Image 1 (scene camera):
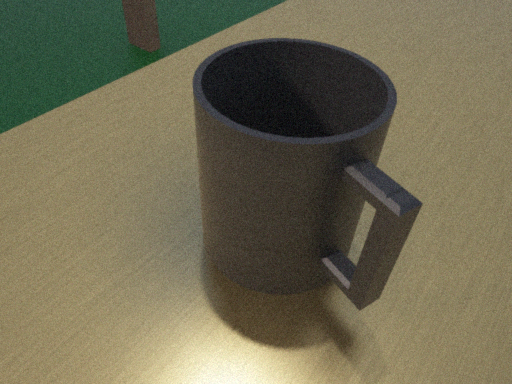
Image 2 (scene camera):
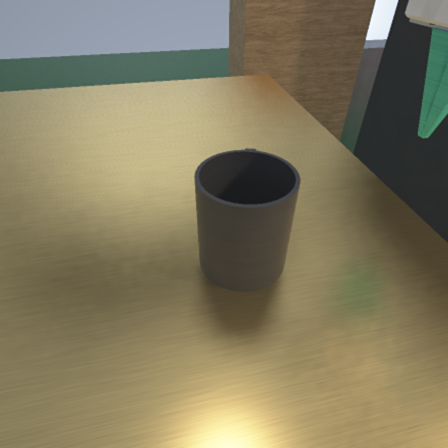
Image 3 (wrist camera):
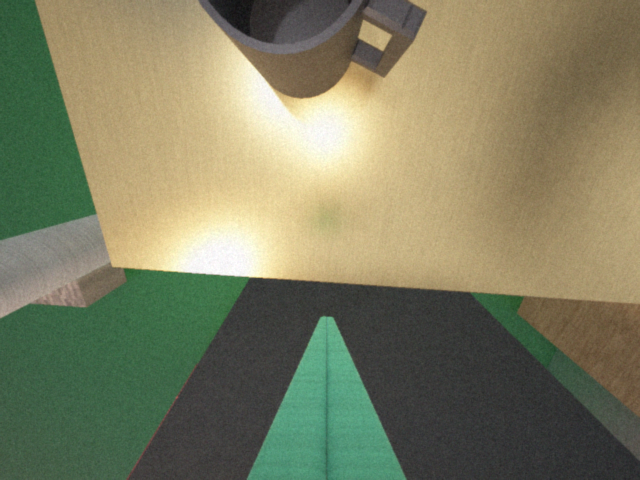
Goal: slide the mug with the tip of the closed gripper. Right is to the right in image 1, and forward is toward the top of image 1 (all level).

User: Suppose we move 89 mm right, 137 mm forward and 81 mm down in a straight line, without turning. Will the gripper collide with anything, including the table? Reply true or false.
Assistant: true
